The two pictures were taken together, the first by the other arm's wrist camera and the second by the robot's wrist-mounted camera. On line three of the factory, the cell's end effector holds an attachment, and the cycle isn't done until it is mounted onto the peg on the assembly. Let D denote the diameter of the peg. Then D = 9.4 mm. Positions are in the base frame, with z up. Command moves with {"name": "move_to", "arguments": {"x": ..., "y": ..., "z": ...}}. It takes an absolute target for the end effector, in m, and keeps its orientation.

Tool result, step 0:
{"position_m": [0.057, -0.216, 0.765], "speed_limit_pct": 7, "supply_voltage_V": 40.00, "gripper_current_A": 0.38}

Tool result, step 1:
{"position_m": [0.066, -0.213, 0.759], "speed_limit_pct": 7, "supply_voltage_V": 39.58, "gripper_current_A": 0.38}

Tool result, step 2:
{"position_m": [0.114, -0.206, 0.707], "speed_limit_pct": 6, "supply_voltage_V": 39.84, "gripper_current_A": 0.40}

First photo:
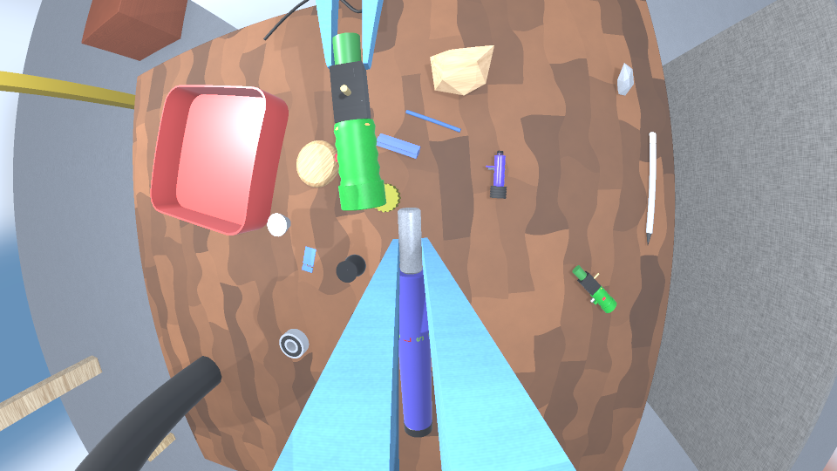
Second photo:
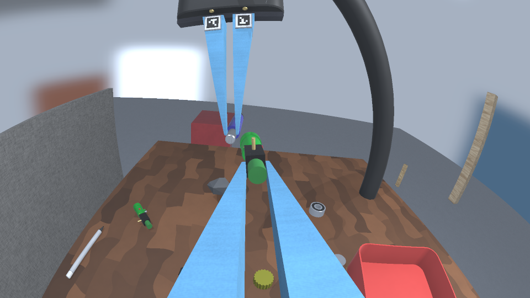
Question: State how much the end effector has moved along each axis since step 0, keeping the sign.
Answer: [0.057, 0.010, -0.058]

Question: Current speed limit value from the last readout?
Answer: 6%
